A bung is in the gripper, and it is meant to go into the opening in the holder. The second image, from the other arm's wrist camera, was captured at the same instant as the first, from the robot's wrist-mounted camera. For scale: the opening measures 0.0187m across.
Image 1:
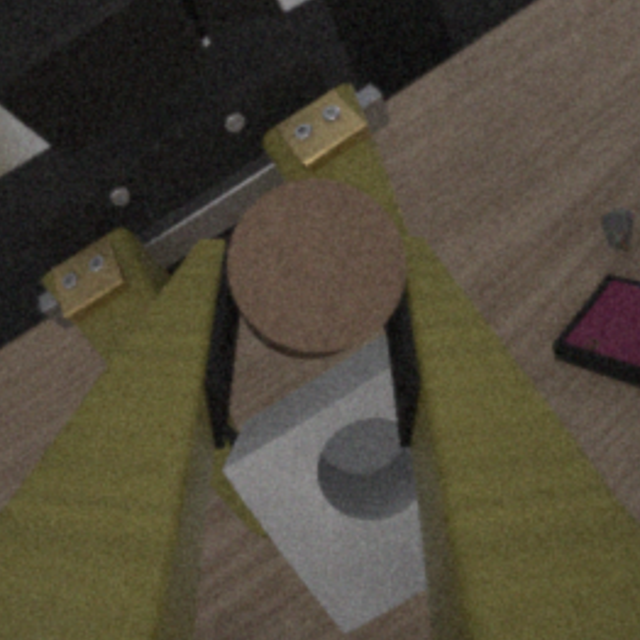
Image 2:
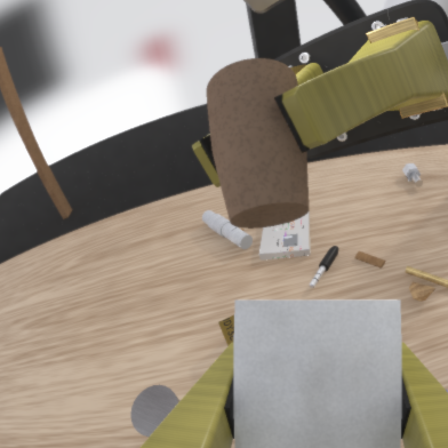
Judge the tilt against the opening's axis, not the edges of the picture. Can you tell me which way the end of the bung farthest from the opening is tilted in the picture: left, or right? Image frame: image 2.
Left
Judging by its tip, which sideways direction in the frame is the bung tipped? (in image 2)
Right
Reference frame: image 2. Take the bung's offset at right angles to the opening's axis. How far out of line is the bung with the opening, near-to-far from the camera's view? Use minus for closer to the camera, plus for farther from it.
-30.0 mm
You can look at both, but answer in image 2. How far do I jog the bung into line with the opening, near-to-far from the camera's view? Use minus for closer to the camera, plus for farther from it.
+30.0 mm
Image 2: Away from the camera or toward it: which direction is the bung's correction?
Away from the camera.
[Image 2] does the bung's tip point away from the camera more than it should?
yes
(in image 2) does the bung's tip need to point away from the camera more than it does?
no
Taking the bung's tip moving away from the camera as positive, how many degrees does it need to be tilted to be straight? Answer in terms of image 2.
-7°
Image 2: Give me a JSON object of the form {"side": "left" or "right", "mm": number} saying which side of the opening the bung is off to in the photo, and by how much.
{"side": "left", "mm": 8.3}
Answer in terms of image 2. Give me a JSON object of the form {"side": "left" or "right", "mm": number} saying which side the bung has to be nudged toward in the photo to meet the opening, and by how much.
{"side": "right", "mm": 8.3}
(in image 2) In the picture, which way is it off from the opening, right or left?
left
